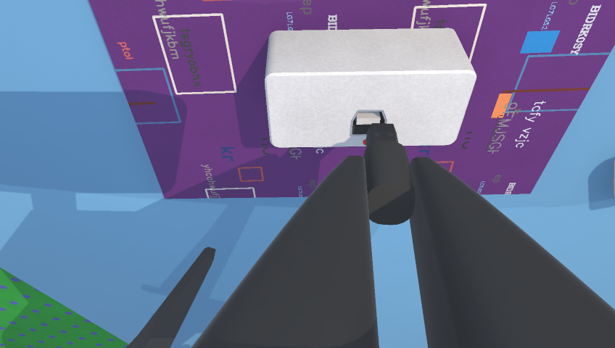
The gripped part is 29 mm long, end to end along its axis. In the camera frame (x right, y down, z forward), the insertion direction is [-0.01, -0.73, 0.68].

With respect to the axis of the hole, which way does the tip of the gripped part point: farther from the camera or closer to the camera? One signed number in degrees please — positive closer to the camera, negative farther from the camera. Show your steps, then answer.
If it were straight, the gripped part would be seen about 42° from end-on
It's seen about 32° from end-on
Its tail end leans 42 - 32 = 10° closer to the camera, so its tip points farther from the camera
Final answer: -10
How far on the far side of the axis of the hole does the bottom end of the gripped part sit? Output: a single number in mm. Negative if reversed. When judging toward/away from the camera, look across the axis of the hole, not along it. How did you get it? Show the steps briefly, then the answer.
Tip at (381, 134), hole at (368, 123)
Gap along the axis ≈ 2.6 mm
Pushed straight in, it lands at (380, 128)
Its miss has a component of 7.1 px farther from the camera
Scale that way ≈ 2.75 px/mm
Offset = 7.1 / 2.75 = 2.6 mm
Final answer: 2.6
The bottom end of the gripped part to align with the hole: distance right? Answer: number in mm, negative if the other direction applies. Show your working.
Tip at (381, 134), hole at (368, 123)
Gap along the axis ≈ 2.6 mm
Pushed straight in, it lands at (380, 128)
Its miss has a component of 10.3 px right
Scale that way ≈ 3.7 px/mm
Offset = 10.3 / 3.7 = 2.8 mm
Final answer: -2.8
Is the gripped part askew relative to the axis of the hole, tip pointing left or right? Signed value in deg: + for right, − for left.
2
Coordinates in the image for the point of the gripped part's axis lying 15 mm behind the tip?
(385, 167)
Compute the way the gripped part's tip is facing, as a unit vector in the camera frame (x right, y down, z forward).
[0.07, -0.61, 0.79]
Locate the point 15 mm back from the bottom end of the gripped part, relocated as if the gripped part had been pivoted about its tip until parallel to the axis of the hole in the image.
(389, 174)
